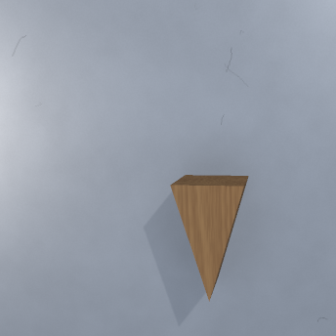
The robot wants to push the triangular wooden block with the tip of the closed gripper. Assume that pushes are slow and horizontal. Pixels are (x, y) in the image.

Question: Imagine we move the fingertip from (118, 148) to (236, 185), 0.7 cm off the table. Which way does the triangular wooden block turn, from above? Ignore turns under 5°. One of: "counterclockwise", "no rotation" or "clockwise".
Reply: clockwise
